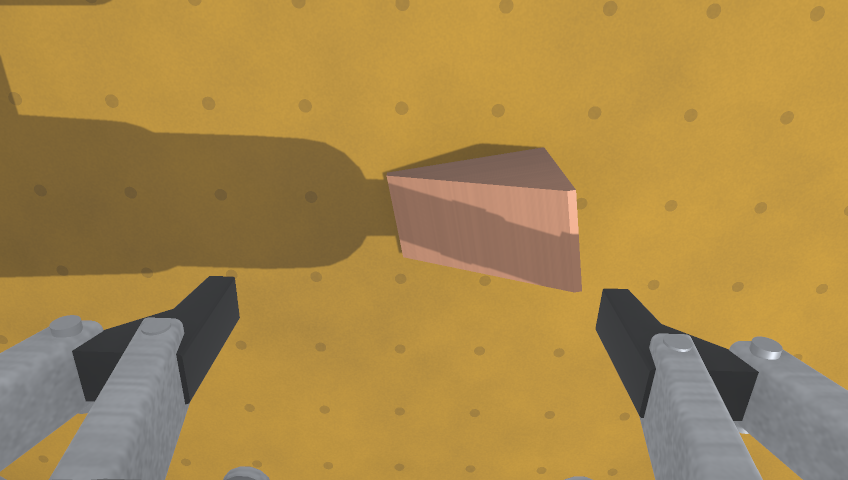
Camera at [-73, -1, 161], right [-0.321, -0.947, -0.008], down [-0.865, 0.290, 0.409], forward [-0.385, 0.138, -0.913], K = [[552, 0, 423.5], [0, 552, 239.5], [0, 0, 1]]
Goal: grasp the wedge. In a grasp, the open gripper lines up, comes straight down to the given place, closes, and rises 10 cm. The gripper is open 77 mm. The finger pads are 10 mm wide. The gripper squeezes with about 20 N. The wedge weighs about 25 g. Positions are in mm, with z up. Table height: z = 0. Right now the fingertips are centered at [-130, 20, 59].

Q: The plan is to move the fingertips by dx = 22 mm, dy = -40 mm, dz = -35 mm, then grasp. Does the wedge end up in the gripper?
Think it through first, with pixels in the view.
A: Open fingertips: [388, 105] and [701, 116]
Their height above the table: 24 mm
Way in: clear.
Between the pads: nothing. They close 10 mm to the side of it.
Answer: No.
